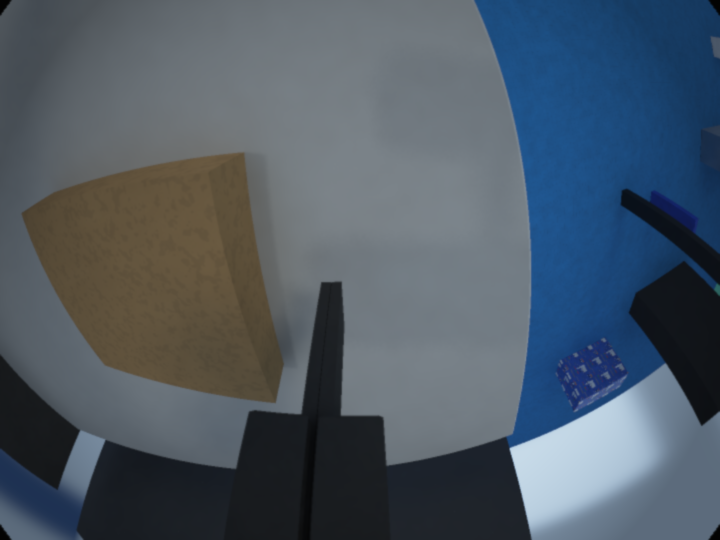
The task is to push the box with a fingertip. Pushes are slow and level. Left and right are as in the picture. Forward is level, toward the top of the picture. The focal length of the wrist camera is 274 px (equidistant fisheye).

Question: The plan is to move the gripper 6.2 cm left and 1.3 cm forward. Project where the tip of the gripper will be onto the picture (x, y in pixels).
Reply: (184, 277)

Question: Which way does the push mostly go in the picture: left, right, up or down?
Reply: left

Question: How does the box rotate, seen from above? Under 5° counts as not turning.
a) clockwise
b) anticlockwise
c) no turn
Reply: b
